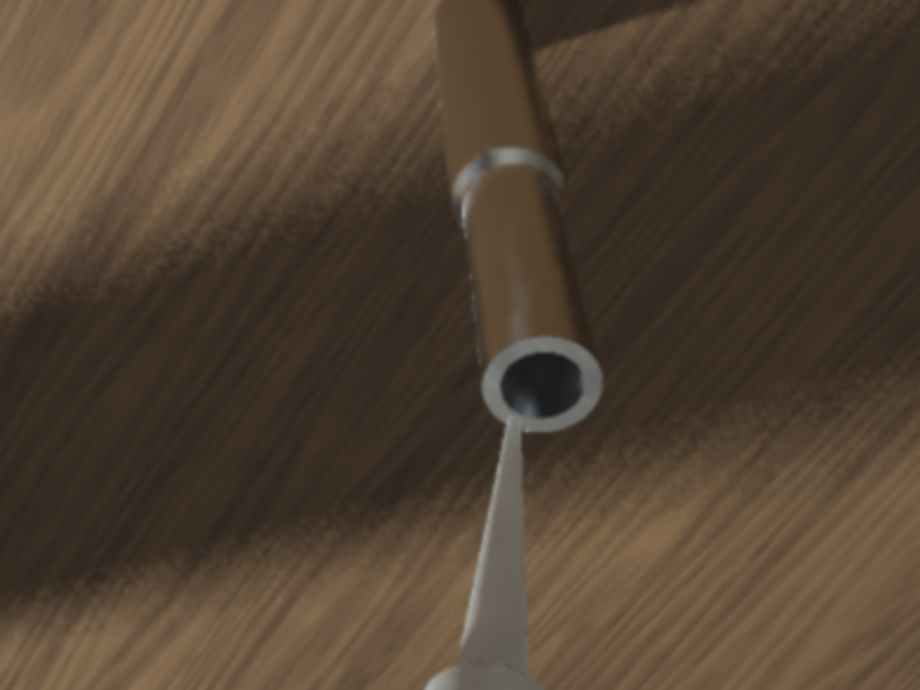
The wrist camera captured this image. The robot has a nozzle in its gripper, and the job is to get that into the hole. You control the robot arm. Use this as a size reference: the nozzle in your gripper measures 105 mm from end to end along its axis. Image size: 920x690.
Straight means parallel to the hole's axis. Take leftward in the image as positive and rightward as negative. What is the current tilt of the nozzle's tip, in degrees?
-9°
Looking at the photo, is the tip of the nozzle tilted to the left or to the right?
To the right.
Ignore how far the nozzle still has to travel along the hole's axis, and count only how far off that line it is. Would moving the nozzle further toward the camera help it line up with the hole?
Yes
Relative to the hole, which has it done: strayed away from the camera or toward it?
away
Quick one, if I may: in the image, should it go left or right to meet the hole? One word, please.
right
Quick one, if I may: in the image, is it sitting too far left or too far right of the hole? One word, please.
left
